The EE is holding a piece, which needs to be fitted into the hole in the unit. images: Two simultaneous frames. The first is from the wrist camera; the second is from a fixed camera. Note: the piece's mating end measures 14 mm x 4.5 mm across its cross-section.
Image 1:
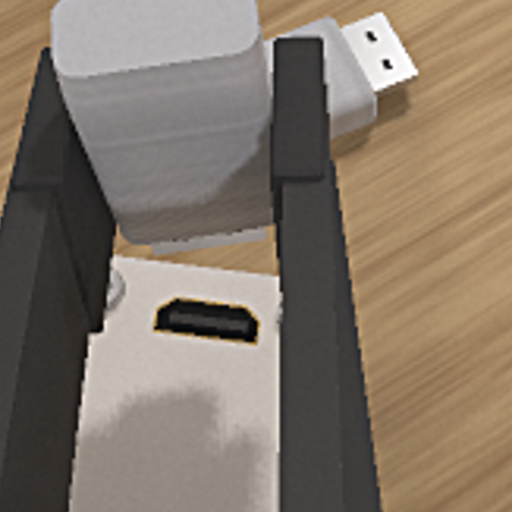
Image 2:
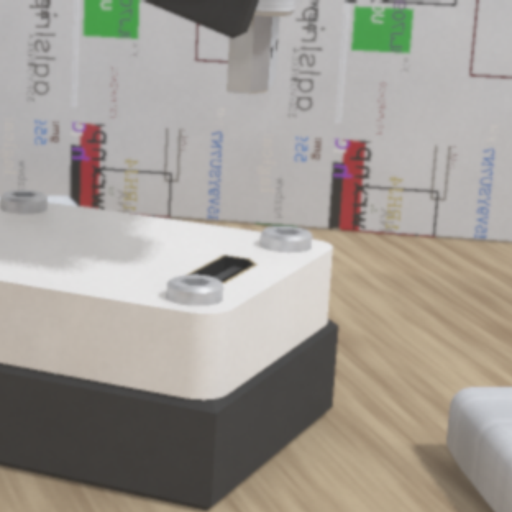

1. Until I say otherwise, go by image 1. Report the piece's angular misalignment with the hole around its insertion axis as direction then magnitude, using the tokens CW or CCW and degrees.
CCW 16
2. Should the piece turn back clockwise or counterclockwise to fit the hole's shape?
clockwise
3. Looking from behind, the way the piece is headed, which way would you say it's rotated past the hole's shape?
Counterclockwise.
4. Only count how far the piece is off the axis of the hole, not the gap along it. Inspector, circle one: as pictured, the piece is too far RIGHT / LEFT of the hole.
Right
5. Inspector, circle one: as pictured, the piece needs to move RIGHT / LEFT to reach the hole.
Left
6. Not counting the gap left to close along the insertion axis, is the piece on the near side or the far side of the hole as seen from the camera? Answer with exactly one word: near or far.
far
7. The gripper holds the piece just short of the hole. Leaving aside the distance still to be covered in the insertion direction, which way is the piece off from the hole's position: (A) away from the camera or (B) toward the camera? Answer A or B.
A
